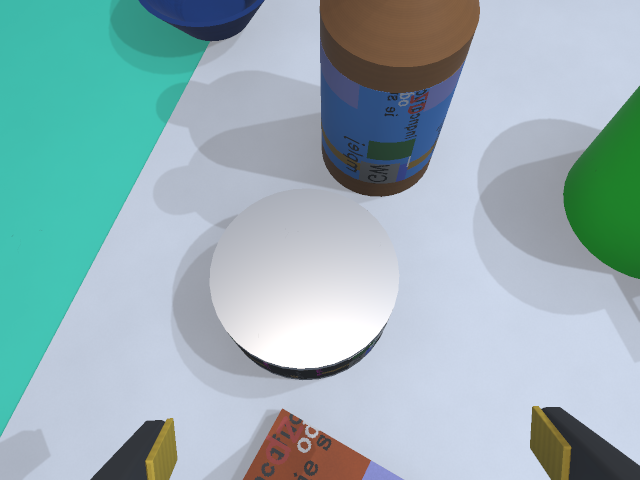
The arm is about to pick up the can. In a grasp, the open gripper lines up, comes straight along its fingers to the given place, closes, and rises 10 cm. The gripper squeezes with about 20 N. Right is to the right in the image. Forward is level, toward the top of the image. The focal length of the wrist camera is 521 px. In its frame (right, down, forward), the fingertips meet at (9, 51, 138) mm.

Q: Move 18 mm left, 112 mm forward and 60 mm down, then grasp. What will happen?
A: The fingers miss it, and close on air.
